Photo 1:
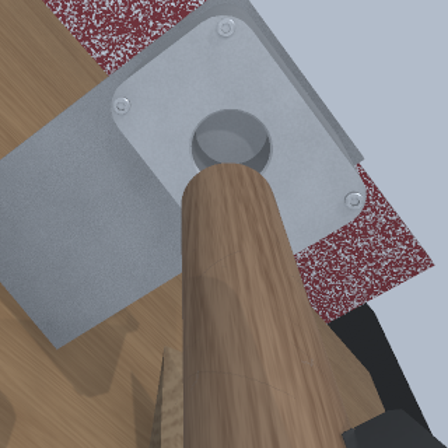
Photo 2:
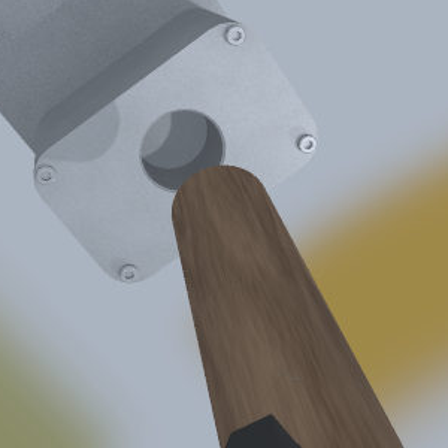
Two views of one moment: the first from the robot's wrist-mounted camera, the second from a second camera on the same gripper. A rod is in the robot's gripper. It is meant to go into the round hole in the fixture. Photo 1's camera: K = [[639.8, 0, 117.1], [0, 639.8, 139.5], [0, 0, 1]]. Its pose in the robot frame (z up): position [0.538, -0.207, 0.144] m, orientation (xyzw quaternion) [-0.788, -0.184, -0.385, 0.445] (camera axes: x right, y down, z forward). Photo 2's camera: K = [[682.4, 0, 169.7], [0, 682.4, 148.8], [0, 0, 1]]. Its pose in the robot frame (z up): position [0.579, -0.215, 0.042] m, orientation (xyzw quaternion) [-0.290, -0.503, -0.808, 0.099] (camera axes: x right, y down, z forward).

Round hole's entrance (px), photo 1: (230, 149)
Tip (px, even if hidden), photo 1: (227, 202)
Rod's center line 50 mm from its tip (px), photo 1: (248, 330)
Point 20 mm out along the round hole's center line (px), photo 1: (229, 169)
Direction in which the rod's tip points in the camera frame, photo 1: [0.09, -0.34, 0.94]
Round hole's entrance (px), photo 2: (182, 152)
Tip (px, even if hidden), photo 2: (219, 206)
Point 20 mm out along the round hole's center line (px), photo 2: (197, 173)
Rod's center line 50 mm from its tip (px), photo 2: (270, 347)
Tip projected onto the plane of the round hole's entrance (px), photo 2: (182, 151)
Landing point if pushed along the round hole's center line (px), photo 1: (229, 149)

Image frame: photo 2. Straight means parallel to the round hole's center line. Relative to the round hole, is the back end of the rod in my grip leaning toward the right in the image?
No

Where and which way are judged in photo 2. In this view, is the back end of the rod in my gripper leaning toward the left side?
Yes

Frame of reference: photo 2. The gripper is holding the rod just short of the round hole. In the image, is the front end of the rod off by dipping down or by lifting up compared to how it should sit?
up
